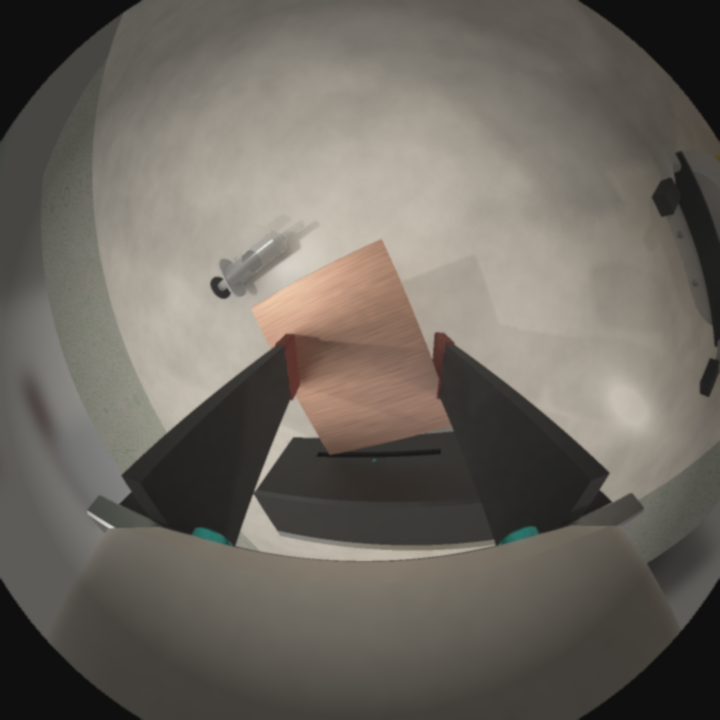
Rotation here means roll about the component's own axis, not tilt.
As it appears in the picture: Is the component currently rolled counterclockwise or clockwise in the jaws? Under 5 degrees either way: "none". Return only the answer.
clockwise
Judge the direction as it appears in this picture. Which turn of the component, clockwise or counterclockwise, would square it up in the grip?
counterclockwise
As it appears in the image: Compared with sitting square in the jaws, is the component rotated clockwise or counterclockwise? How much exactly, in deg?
13 degrees clockwise
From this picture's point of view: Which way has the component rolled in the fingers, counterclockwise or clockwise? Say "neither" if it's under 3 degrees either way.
clockwise
